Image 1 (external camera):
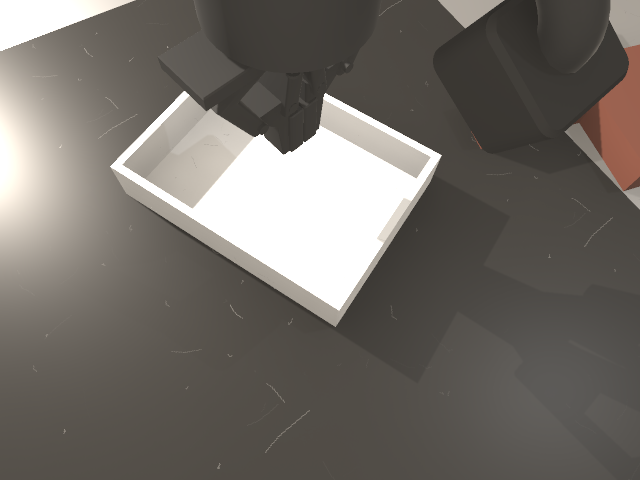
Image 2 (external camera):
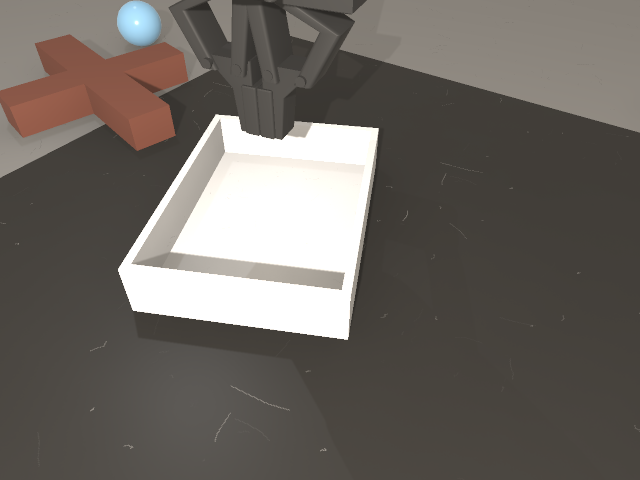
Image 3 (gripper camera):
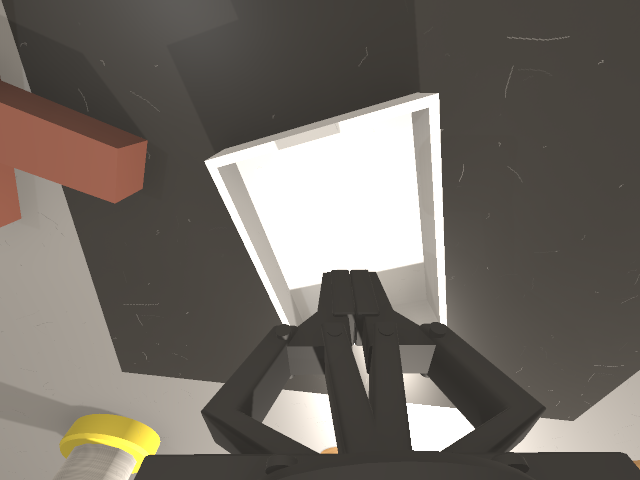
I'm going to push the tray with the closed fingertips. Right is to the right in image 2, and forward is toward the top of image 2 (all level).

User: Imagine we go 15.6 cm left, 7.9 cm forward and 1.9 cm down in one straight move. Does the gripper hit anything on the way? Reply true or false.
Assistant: false
